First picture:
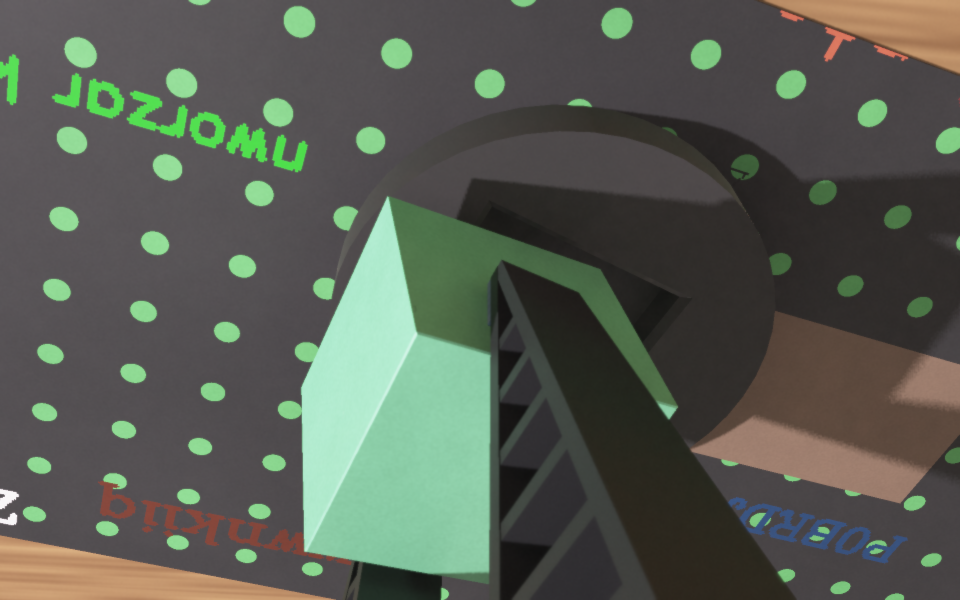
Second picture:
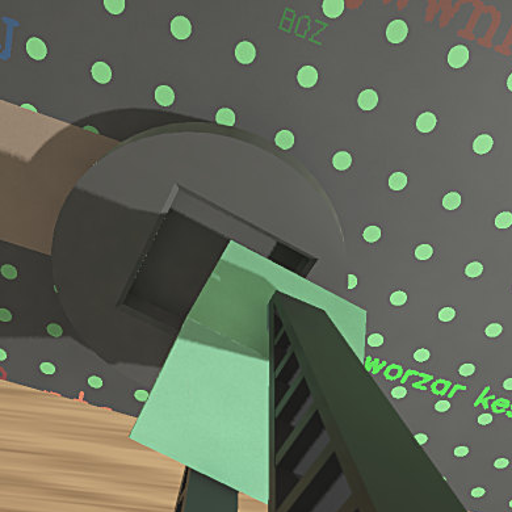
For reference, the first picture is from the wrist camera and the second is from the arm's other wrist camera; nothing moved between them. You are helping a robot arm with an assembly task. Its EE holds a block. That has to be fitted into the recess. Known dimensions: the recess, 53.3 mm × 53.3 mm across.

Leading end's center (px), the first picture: [449, 327]
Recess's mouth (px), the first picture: [532, 337]
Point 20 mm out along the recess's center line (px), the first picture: [539, 389]
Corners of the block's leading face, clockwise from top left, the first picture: [387, 195], [599, 268], [499, 435], [301, 386]
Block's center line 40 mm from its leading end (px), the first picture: [480, 443]
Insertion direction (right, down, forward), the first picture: [-0.03, -0.56, 0.83]
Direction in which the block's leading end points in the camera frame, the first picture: [-0.18, -0.54, 0.82]
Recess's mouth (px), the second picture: [213, 284]
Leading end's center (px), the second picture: [266, 330]
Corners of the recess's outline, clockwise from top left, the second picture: [178, 190], [310, 260], [242, 363], [121, 306]
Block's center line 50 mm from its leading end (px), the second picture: [236, 422]
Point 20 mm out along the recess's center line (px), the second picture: [206, 311]
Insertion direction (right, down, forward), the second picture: [0.04, -0.51, 0.86]
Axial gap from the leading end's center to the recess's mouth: 12.1 mm
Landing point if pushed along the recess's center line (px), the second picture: [267, 313]
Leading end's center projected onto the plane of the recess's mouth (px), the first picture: [449, 298]
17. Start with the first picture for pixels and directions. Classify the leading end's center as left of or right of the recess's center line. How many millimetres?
Left, 19.8 mm
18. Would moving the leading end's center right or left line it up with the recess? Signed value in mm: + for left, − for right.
-19.8
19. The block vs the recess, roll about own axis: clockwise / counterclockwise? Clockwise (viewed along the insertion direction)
Counterclockwise
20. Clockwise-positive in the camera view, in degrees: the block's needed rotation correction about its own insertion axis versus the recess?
3°
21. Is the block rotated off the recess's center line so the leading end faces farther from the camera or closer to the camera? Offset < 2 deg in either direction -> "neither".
neither
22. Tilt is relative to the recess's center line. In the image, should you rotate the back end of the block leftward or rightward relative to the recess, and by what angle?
Leftward, 9°
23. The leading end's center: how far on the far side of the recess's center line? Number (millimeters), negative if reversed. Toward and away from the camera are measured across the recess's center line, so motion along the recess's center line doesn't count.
-13.5
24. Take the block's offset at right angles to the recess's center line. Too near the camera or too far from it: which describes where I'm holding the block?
Too near the camera.
